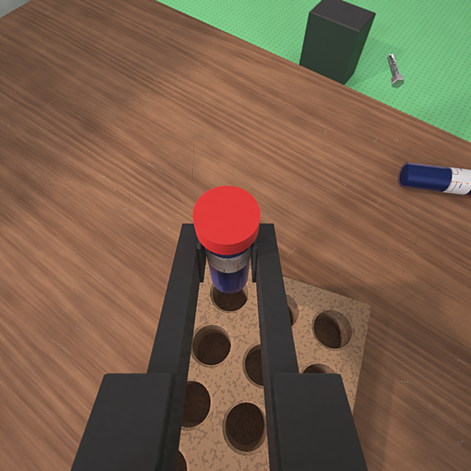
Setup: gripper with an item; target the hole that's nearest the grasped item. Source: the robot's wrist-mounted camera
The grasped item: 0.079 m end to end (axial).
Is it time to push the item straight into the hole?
Yes. It's lined up and straight, so push it straight in.
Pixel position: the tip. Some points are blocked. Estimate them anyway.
(229, 275)
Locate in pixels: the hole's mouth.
(230, 292)
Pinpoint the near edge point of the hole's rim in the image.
(231, 310)
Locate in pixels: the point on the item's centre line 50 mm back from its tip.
(228, 242)
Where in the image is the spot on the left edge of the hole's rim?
(212, 293)
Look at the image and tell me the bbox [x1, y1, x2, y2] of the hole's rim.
[212, 275, 248, 310]
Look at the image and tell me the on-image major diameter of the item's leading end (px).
33 px
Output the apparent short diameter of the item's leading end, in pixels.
31 px
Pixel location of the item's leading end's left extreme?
(213, 276)
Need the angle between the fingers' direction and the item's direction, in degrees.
62 degrees
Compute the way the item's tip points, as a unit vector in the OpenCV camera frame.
[0.00, 0.44, 0.90]
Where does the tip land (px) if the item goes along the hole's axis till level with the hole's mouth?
(230, 291)
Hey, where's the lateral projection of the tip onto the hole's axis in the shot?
(229, 277)
